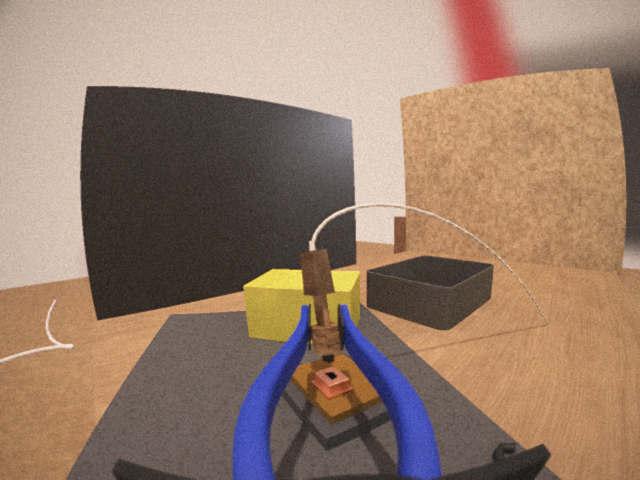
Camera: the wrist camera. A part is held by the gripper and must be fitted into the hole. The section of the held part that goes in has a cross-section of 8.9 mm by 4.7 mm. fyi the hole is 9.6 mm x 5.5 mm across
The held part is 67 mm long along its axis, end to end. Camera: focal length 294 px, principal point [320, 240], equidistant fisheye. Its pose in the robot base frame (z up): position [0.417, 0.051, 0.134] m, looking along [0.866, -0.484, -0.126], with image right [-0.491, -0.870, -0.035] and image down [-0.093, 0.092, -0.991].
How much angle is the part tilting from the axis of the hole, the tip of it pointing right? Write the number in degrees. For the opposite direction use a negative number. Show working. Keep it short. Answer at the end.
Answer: Tip at [329, 361]
50 mm back along its center line: [317, 280]
If it were straight, that would be at [327, 282]
The difference has a component of 10.1 px left
At about 1.76 px/mm, that's 10.1 / 1.76 = 5.7 mm
Its top leans asin(5.7 / 50) = 7° that way, so its tip points right
=> 7

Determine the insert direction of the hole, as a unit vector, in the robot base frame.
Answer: [0.00, 0.00, -1.00]

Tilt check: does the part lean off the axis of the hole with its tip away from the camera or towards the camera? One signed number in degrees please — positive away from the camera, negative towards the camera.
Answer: -12

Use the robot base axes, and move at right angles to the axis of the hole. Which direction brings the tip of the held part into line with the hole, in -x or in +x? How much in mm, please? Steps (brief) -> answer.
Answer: Move right ≈ 1.2 mm, along [-0.51, -0.86, 0.00]
Move away from the camera ≈ 3.7 mm, along [0.86, -0.51, 0.00]
x: 1.2 × -0.51 + 3.7 × 0.86 = 2.6 mm
=> +x, 2.6 mm

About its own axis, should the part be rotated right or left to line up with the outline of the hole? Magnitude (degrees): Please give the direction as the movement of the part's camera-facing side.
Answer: Unclear from this view: probably between 14° left and 18° right. A closer look or another angle would help.

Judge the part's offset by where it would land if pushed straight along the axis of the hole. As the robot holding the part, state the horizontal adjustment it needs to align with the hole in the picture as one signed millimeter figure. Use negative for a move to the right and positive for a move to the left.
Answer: -1.2 mm

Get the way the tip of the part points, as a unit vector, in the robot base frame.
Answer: [-0.23, 0.00, -0.97]
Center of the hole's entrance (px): [331, 375]
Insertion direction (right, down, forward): [0.03, 0.99, 0.13]
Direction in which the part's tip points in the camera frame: [0.15, 0.99, -0.08]
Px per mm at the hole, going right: 1.6
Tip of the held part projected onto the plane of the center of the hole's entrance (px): [329, 378]
